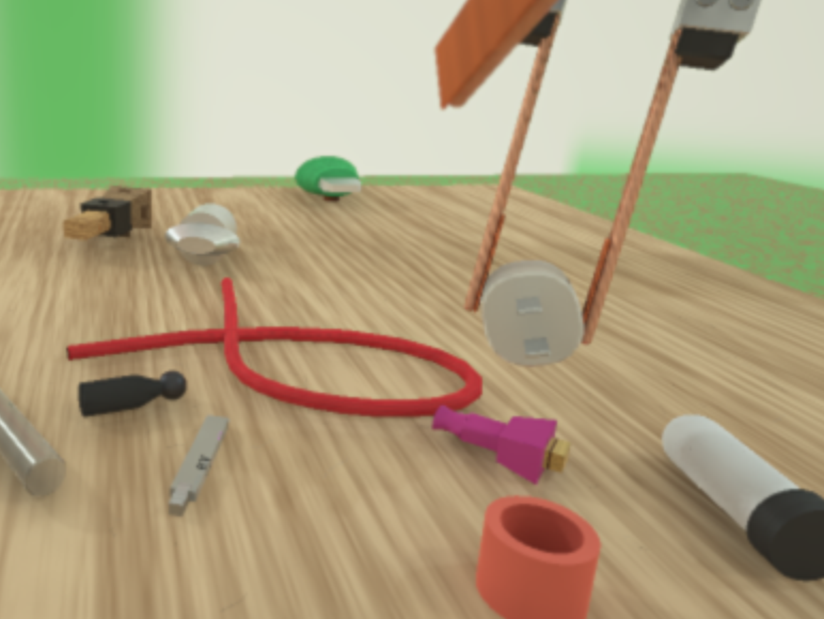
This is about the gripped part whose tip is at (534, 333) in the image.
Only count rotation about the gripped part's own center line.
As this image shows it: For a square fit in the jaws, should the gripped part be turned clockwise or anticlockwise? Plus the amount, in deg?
25° clockwise

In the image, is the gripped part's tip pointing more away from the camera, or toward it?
Toward

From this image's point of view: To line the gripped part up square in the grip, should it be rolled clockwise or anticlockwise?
Clockwise

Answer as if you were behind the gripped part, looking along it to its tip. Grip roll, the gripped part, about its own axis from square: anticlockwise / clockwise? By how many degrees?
25° clockwise
